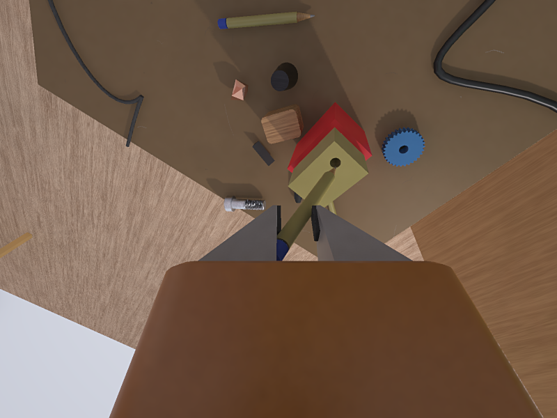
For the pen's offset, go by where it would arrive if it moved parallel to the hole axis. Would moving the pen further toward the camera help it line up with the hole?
No
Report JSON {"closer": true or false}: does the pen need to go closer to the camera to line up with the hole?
{"closer": false}
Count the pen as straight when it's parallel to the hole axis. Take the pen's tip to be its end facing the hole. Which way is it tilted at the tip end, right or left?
right
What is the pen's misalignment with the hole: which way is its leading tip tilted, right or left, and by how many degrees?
Right, 16 degrees
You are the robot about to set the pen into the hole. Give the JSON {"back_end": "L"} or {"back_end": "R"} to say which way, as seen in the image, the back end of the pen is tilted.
{"back_end": "L"}
